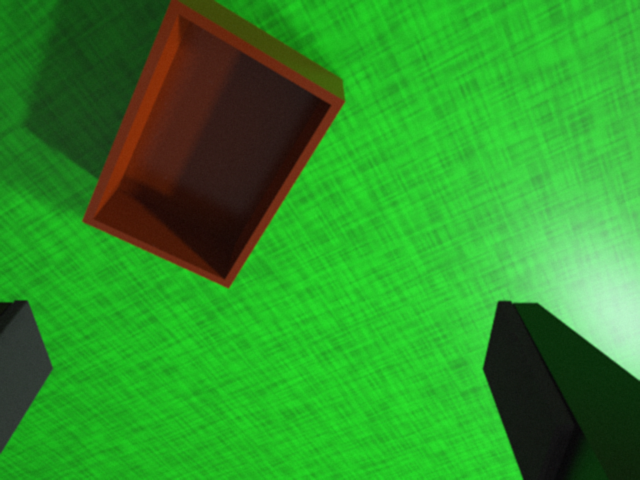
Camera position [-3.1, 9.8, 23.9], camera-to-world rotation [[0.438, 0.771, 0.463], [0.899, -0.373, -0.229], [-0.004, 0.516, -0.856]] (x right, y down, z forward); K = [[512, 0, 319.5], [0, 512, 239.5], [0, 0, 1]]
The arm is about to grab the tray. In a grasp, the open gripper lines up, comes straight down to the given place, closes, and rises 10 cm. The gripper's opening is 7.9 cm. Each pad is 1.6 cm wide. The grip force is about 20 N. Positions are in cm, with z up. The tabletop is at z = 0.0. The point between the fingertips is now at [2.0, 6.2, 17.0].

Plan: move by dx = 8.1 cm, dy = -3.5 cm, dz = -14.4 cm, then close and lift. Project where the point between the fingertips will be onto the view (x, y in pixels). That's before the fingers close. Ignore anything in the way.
[310, 274]

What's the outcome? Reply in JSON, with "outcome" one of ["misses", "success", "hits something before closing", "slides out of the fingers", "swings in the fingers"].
{"outcome": "hits something before closing"}

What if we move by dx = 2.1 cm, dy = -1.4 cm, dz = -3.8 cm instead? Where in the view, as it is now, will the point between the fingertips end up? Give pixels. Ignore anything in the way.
[273, 311]

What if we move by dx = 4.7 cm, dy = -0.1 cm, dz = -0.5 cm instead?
[365, 460]
